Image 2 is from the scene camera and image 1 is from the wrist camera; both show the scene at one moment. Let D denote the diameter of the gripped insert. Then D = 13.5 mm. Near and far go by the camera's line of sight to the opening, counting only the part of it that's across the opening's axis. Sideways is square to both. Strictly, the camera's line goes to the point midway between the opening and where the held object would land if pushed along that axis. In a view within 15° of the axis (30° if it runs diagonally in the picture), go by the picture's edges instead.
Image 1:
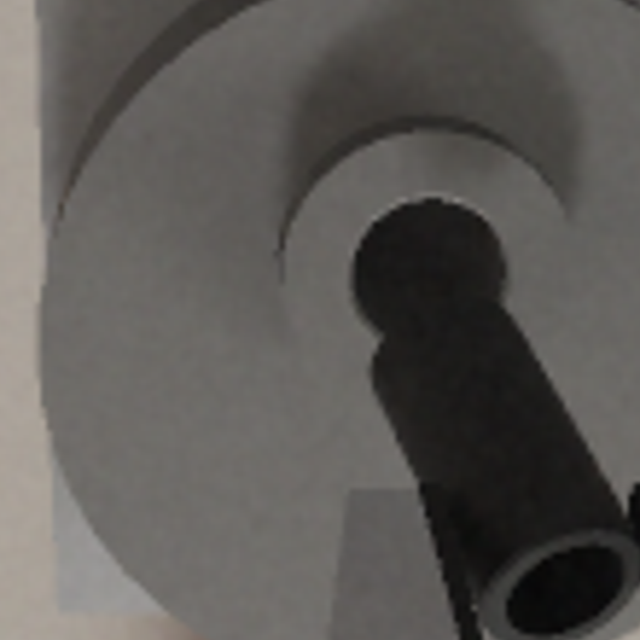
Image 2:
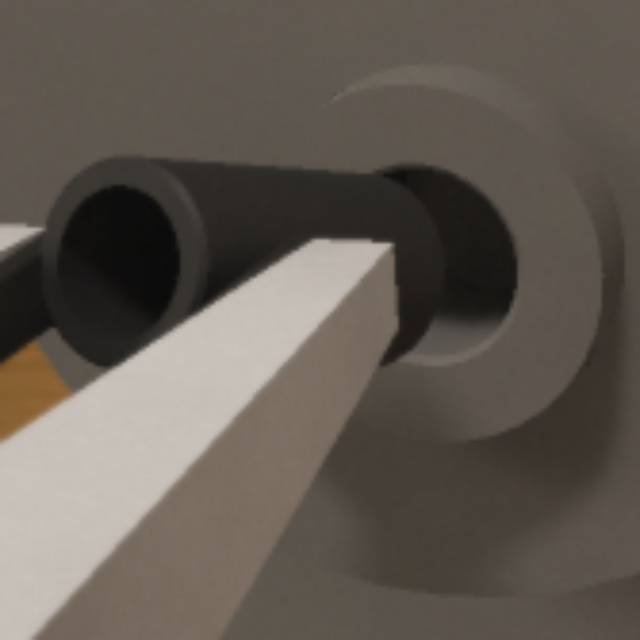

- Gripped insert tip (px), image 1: (445, 358)
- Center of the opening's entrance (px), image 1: (429, 274)
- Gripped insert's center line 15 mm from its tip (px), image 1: (508, 477)
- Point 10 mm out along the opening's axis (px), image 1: (444, 314)
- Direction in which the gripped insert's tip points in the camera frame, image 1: [-0.23, -0.67, 0.70]
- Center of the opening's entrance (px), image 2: (421, 265)
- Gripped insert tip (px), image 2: (361, 271)
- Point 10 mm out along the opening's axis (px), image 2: (373, 308)
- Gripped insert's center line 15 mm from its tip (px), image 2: (234, 267)
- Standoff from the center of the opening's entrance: 11.8 mm
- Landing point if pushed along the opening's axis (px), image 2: (418, 221)
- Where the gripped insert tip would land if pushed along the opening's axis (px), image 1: (428, 309)
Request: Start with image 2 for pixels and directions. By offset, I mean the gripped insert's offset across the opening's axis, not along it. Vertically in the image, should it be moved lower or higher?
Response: Lower
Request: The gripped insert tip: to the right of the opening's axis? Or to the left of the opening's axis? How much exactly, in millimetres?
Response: 0.4 mm left
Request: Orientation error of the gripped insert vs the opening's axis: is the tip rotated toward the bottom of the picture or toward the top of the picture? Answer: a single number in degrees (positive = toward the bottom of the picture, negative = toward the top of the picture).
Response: 16
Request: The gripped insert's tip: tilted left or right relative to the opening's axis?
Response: Right
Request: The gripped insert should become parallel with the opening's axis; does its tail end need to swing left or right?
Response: Right
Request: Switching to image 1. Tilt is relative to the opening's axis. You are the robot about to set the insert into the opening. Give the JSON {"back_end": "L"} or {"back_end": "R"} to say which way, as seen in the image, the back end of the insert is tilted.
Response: {"back_end": "R"}
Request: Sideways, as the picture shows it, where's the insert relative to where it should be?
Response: Too far left
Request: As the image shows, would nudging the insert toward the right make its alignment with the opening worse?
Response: No
